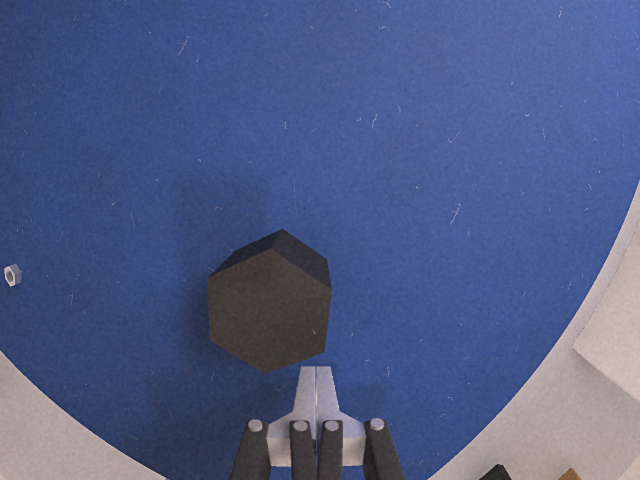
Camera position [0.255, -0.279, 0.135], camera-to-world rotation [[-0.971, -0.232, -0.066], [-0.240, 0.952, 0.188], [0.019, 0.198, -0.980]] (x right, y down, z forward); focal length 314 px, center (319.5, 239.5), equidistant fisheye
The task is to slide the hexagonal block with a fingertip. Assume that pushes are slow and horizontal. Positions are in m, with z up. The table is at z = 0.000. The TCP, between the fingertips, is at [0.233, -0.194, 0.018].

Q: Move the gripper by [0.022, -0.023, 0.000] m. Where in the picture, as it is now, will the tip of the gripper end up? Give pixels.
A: [276, 327]

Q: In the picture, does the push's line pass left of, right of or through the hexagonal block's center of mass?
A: Left of it

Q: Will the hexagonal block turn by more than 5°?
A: Yes

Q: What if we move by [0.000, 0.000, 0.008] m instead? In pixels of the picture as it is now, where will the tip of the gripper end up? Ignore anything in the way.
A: [315, 391]

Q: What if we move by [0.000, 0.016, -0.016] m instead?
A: [309, 385]
